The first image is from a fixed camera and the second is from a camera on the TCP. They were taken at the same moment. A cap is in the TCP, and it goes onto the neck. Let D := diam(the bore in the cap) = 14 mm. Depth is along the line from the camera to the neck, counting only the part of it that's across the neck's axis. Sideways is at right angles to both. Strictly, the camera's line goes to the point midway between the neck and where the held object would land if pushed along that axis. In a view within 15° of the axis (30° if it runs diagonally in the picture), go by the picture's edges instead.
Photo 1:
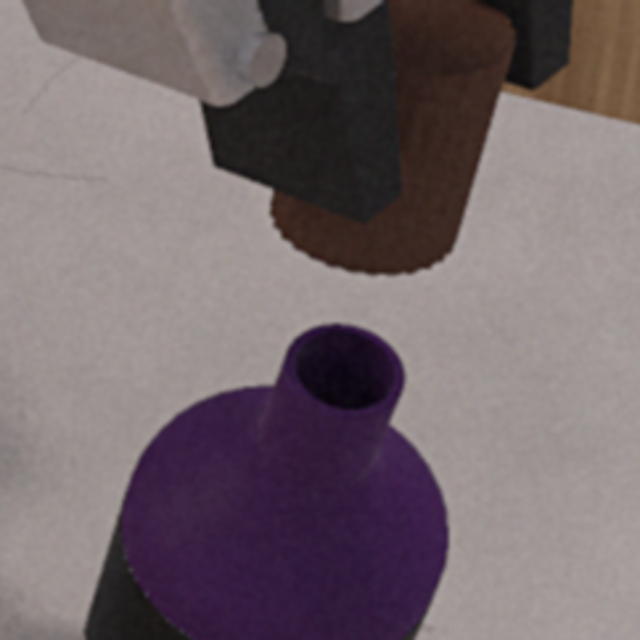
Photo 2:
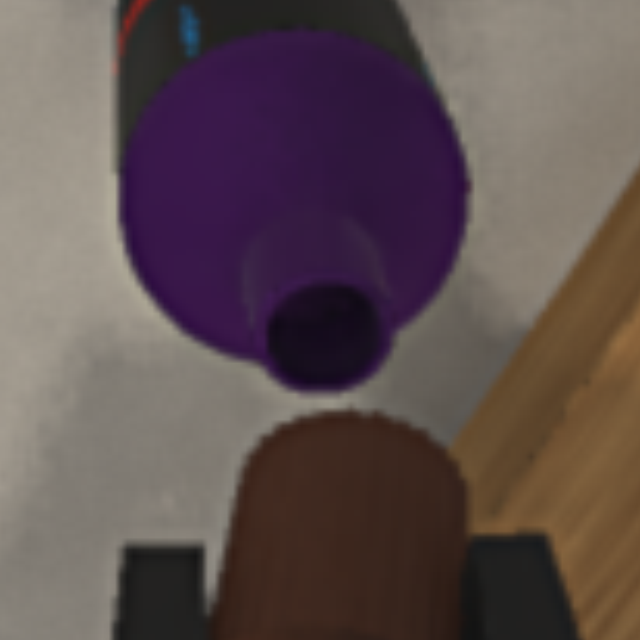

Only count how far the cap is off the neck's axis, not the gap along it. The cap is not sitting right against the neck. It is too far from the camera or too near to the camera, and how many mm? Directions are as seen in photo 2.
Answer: Too far from the camera, by 3.6 mm.
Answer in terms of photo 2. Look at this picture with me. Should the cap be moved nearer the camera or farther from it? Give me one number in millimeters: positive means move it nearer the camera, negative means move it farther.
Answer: +3.6 mm
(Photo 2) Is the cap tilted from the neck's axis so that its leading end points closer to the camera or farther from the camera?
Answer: Closer
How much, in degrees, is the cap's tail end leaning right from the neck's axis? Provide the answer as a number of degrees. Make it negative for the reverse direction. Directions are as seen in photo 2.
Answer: -14
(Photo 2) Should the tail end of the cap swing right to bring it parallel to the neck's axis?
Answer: Yes
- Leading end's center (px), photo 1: [362, 222]
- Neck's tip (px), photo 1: [345, 369]
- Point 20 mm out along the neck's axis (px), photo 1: [393, 243]
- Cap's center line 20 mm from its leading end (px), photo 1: [411, 42]
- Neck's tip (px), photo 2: [324, 334]
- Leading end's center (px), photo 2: [354, 497]
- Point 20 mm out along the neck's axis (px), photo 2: [351, 456]
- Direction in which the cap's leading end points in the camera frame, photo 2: [0.12, -0.60, 0.79]
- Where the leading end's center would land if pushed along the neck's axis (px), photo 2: [326, 371]
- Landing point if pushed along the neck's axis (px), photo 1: [315, 350]
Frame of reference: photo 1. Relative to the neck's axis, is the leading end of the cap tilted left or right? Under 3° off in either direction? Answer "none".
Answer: Right
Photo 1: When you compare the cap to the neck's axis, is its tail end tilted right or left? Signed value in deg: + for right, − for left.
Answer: -4
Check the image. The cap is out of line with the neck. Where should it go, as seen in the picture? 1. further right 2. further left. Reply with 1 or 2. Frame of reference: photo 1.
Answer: 1
